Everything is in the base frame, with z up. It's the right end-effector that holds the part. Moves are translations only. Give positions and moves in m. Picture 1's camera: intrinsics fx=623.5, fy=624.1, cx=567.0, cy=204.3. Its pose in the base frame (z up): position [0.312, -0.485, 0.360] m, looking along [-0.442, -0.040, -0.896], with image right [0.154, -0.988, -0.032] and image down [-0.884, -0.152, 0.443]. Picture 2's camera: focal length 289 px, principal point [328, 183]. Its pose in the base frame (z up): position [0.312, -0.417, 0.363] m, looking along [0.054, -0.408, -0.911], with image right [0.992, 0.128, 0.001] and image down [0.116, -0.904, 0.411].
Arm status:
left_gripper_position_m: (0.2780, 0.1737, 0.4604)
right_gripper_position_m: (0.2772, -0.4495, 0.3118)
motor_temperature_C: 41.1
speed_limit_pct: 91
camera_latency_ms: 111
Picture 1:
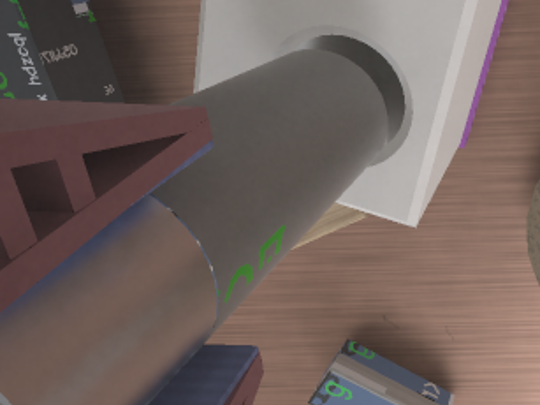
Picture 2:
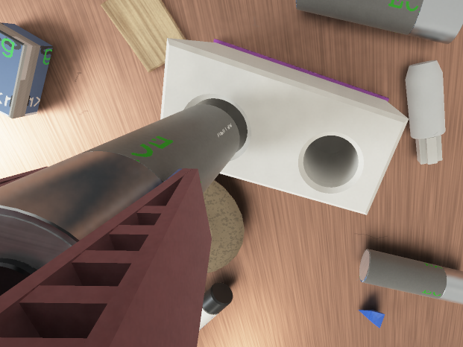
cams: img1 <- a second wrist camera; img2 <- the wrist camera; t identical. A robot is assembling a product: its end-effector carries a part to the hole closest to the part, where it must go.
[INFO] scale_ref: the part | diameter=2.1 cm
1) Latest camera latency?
111 ms
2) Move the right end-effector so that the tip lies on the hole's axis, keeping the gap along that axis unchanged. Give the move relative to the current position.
(0.0000, 0.0002, 0.0000)
